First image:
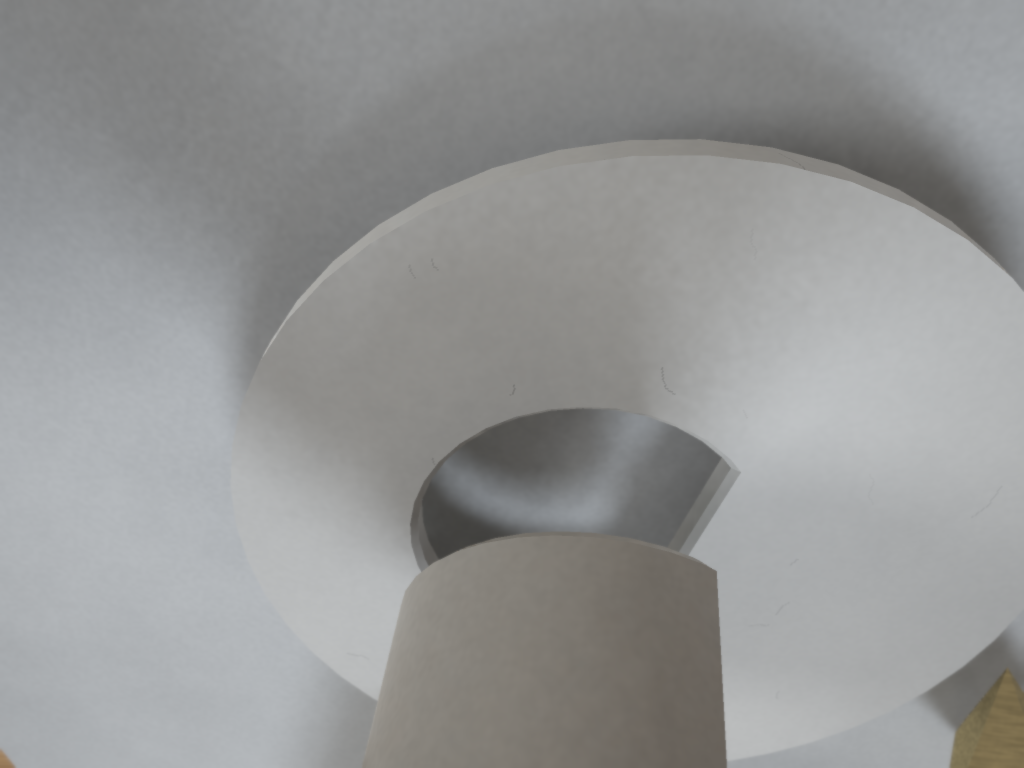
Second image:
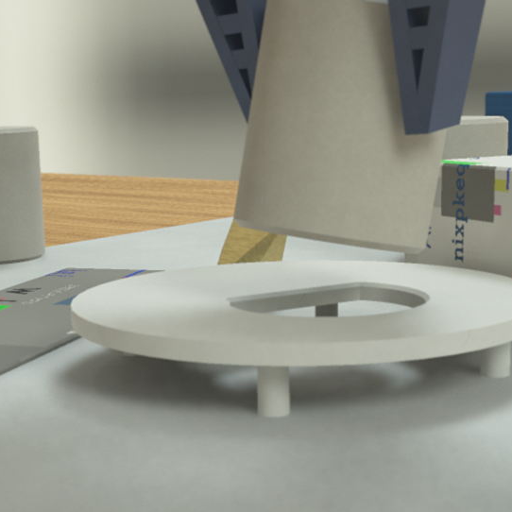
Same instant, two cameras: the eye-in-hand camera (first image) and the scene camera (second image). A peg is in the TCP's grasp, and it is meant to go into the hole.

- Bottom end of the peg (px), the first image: (585, 628)
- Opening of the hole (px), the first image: (583, 545)
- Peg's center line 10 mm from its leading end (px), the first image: (577, 736)
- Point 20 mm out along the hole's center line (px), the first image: (587, 720)
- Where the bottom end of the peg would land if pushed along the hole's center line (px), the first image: (583, 545)

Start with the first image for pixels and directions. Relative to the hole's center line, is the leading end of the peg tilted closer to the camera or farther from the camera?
Closer

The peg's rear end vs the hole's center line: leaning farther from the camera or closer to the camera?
Farther

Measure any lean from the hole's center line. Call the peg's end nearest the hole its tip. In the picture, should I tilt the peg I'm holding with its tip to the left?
Yes

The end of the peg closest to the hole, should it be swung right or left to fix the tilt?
It should be swung left.
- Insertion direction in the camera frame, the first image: [0.05, -0.58, 0.81]
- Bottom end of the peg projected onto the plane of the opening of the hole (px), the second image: (326, 297)

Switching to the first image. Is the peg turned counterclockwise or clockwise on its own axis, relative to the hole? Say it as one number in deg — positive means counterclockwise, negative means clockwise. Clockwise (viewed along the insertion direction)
17
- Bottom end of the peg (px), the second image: (326, 239)
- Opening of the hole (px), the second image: (326, 297)
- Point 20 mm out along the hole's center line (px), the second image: (326, 186)
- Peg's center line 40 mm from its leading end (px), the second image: (364, 10)
